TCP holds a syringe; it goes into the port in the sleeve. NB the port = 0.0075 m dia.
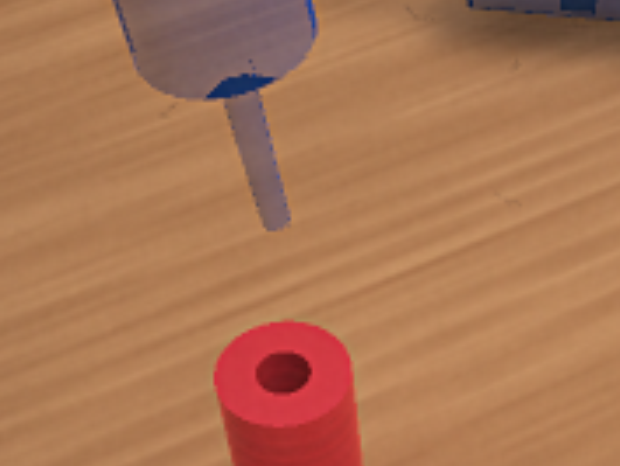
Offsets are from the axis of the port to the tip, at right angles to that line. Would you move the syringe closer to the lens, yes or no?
No
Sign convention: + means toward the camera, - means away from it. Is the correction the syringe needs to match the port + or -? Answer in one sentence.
The correction is -.
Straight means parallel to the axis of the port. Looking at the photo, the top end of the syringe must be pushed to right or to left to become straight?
right
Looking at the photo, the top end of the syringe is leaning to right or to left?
left
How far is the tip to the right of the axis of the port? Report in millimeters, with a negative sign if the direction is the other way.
2
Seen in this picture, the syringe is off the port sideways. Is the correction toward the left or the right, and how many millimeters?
Toward the left, 2 mm
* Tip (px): (276, 221)
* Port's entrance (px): (283, 372)
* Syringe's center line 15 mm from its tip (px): (246, 114)
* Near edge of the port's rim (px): (286, 394)
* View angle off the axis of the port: 41.7 degrees
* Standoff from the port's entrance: 29 mm
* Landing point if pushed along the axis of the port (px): (301, 383)
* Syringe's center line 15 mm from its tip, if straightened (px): (260, 119)
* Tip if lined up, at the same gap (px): (255, 209)
